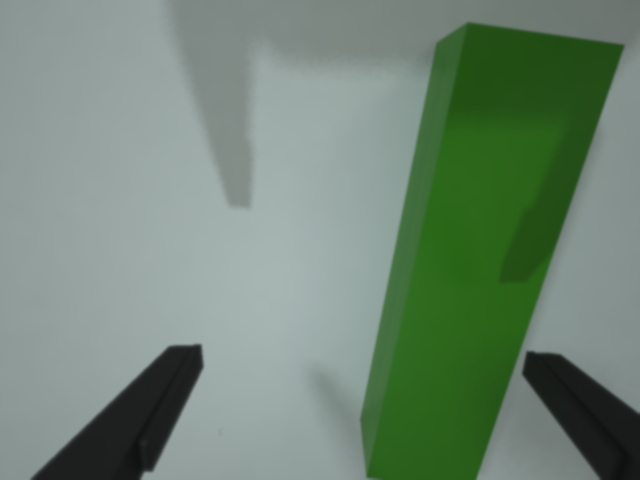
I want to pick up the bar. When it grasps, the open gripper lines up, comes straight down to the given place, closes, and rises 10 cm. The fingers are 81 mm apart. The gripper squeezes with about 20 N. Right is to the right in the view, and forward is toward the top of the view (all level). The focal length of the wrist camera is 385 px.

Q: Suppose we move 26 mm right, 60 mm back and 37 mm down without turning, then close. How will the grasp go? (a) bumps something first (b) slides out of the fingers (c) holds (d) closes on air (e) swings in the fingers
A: c
